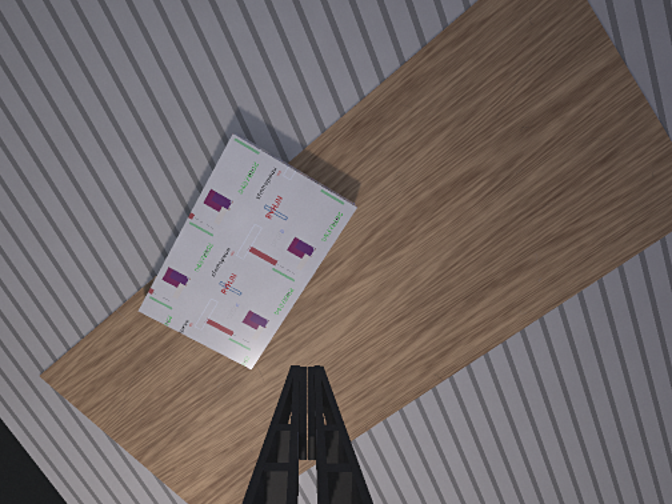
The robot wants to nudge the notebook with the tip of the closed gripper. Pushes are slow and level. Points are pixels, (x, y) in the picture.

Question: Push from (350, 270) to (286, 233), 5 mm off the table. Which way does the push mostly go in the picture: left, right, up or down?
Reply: left

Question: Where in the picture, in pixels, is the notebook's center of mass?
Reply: (244, 258)

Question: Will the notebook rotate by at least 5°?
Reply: Yes
